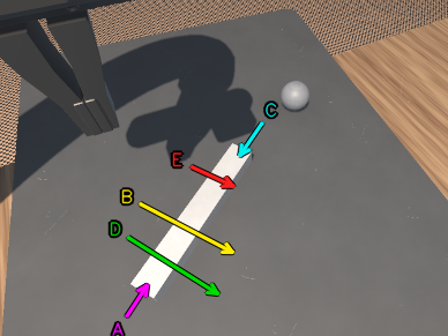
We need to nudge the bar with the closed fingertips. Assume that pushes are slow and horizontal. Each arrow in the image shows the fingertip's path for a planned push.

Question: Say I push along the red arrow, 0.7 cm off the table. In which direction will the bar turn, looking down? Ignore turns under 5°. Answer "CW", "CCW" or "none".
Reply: CW
